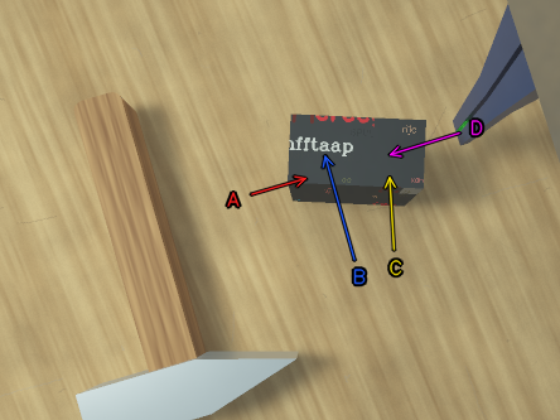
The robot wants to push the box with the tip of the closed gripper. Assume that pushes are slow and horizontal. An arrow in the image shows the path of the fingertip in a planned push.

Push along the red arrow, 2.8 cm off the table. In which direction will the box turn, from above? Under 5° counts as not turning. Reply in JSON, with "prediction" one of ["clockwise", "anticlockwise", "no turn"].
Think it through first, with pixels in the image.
The push goes from [251, 194] to [305, 178].
In the image, it goes mostly right.
The center of mass is at [353, 164].
The push's line passes through the center of mass.
Pushing right, through the center of mass, slides it with almost no turn.
Answer: {"prediction": "no turn"}
